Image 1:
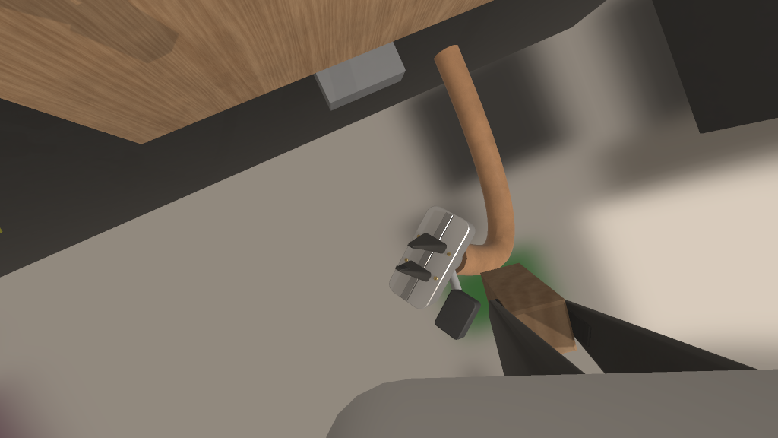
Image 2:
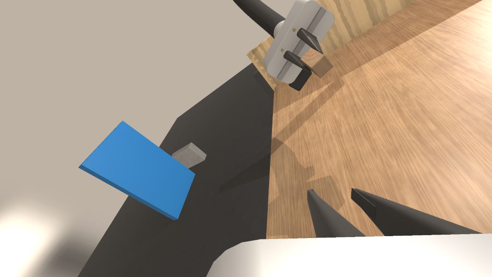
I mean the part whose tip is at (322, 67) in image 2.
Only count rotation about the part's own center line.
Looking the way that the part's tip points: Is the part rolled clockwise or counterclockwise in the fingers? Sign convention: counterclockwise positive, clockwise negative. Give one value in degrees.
15

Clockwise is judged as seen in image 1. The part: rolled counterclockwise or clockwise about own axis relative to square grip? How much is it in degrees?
counterclockwise, 15 degrees

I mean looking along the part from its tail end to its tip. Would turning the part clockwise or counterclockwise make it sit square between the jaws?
clockwise

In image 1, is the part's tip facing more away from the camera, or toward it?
away

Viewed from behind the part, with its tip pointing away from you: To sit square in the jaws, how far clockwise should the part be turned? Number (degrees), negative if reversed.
15
